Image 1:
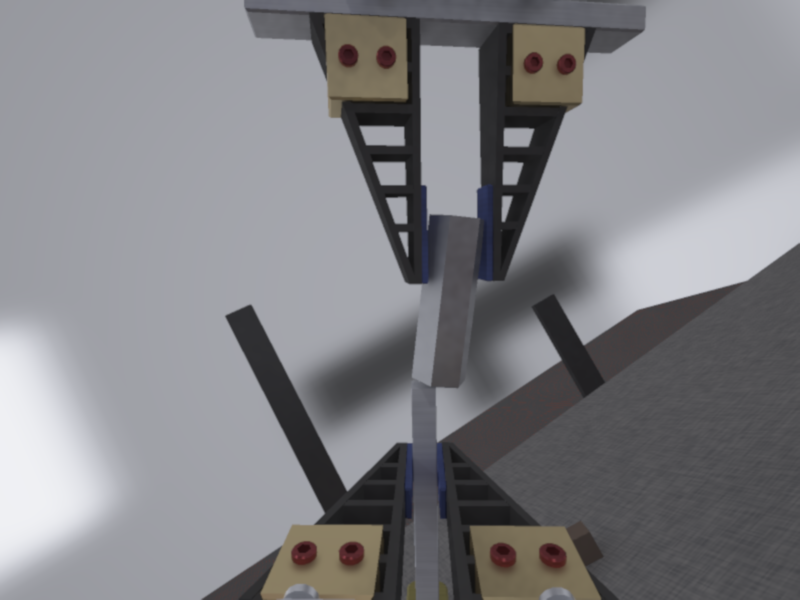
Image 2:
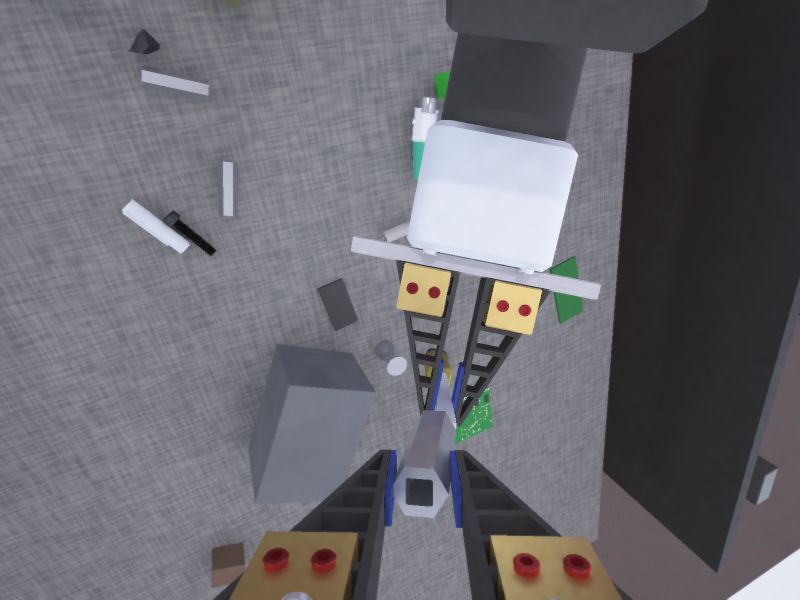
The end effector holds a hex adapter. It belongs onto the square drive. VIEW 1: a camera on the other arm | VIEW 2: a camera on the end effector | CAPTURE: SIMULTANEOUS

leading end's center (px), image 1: (438, 379)
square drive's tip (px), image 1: (423, 384)
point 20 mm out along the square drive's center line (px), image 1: (422, 309)
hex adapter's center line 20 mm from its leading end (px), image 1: (447, 303)
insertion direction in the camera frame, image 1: [0.03, 0.99, 0.14]
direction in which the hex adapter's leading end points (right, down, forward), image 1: [-0.10, 0.98, 0.15]
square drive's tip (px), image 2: (445, 430)
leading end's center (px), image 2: (434, 428)
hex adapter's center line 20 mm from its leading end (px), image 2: (428, 453)
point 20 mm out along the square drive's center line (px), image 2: (449, 458)
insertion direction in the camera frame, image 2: [0.05, -0.11, 0.99]
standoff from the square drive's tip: 1.5 mm
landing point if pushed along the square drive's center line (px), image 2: (434, 426)
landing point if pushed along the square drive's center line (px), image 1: (438, 385)

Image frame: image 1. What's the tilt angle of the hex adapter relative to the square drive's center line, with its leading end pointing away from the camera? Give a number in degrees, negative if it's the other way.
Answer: 0

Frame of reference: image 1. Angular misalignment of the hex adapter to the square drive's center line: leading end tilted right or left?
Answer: left

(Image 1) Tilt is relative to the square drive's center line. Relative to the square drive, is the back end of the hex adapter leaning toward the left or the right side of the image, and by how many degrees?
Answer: Toward the right side, 7 degrees

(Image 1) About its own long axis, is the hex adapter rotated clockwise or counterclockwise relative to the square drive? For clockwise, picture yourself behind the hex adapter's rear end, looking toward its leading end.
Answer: counterclockwise

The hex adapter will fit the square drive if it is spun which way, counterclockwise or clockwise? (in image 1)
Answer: clockwise

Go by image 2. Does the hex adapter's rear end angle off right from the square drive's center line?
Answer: no

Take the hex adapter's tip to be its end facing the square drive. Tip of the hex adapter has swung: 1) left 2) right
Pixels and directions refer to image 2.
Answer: 2
